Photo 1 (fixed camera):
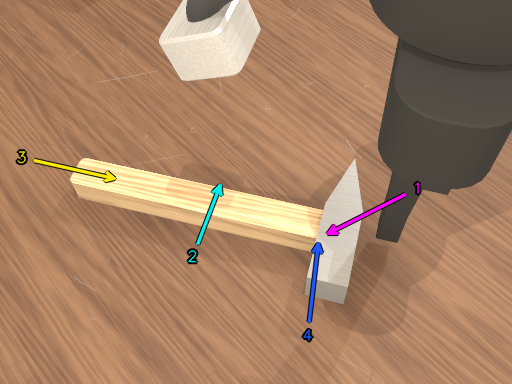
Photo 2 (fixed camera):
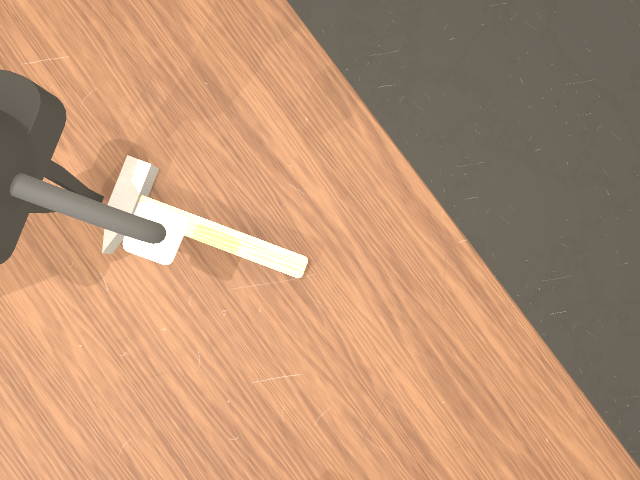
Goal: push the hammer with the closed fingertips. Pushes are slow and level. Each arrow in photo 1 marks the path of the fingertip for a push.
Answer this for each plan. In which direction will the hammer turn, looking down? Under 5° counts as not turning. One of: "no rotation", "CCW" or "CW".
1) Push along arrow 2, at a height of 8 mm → CW
